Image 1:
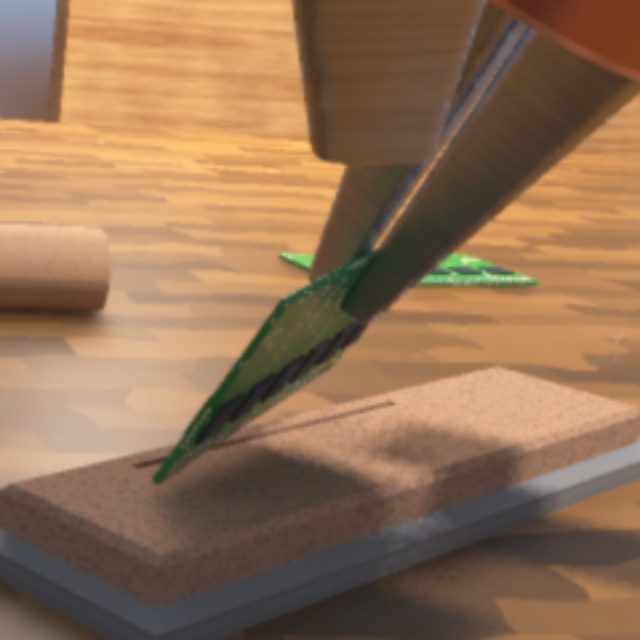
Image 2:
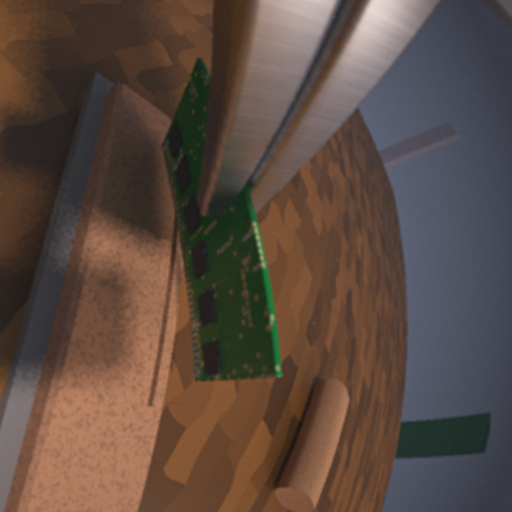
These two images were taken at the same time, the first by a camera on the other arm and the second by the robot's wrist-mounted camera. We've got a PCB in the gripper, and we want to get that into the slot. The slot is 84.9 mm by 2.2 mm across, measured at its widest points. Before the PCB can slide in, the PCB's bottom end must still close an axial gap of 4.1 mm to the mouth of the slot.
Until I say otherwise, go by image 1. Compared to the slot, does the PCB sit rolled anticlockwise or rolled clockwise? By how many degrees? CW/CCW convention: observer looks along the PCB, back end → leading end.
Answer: 17 degrees anticlockwise
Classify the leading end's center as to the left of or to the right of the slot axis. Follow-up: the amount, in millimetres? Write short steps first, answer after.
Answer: Leading end at (251, 418), slot at (275, 431)
Gap along the axis ≈ 4.1 mm
Pushed straight in, it lands at (248, 437)
Its miss has a component of 25.9 px to the left
Scale that way ≈ 4.87 px/mm
Offset = 25.9 / 4.87 = 5.3 mm
=> 5.3 mm left
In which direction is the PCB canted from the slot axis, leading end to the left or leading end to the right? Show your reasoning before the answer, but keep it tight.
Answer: Leading end at (251, 418)
30 mm back along its center line: (332, 309)
If it were straight, that would be at (269, 275)
The difference has a component of 66.5 px to the right
At about 5.14 px/mm, that's 66.5 / 5.14 = 12.9 mm
Its back end leans asin(12.9 / 30) = 25° that way, so its leading end points to the left
=> left
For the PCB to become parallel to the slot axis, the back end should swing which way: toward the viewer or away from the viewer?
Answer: away
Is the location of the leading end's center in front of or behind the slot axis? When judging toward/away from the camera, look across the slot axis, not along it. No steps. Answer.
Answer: in front
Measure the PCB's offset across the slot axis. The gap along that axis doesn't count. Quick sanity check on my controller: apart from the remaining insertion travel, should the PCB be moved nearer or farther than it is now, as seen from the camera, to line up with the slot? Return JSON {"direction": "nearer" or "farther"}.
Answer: {"direction": "farther"}
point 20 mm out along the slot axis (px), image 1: (287, 339)
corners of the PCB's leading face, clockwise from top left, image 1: (155, 477), (323, 366), (328, 370), (162, 482)
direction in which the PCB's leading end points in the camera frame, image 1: [-0.46, 0.71, 0.53]
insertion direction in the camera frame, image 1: [-0.08, 0.95, 0.29]
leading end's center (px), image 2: (183, 251)
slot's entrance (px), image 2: (170, 275)
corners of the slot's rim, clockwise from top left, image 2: (177, 175), (181, 178), (153, 402), (148, 400)
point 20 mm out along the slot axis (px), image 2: (219, 261)
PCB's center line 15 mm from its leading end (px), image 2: (199, 233)
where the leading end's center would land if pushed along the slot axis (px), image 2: (174, 254)
